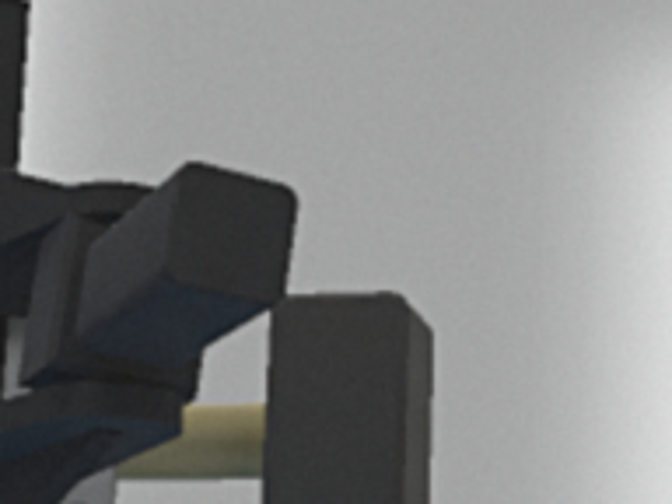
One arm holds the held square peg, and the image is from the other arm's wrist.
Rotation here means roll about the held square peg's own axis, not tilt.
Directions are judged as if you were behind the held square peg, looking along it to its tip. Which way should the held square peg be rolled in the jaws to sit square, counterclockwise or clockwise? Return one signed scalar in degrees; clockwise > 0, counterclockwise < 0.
5.9
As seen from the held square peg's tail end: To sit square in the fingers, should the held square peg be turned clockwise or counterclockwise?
clockwise
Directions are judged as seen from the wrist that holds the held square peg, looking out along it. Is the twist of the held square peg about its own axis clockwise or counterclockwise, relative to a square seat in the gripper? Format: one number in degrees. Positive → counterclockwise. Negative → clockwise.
5.9
